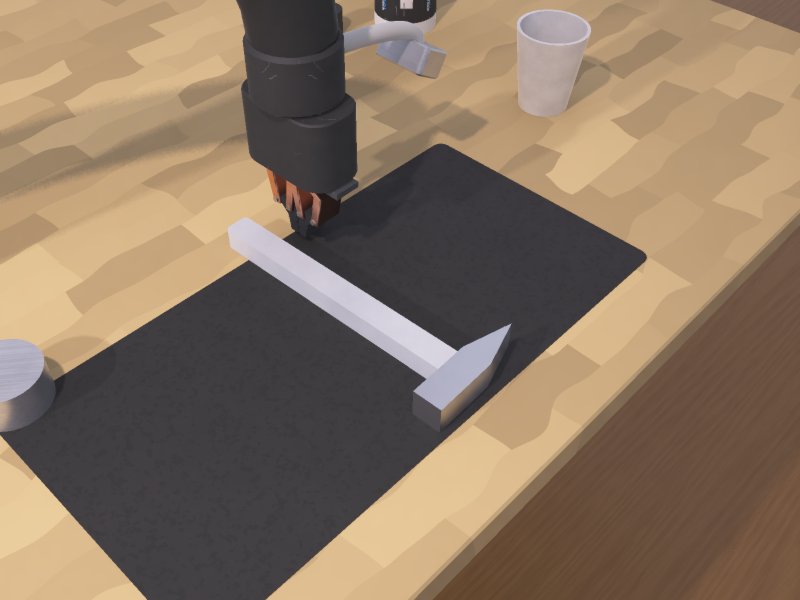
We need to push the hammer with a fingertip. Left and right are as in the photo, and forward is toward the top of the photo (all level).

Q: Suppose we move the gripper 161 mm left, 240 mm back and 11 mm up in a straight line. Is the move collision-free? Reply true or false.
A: false
